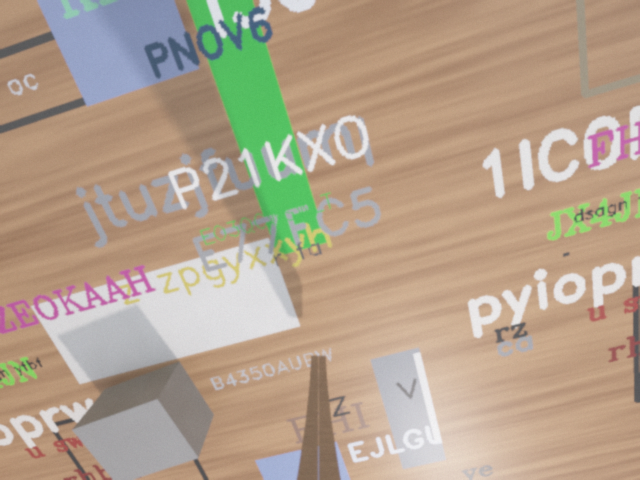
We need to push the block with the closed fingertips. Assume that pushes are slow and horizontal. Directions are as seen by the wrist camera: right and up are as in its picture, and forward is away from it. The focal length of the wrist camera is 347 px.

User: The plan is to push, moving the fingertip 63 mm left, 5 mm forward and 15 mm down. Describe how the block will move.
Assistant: It slides, and turns counterclockwise by about 5° (seen from above).

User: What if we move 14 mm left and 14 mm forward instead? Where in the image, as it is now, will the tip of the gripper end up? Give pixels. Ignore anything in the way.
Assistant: (286, 358)
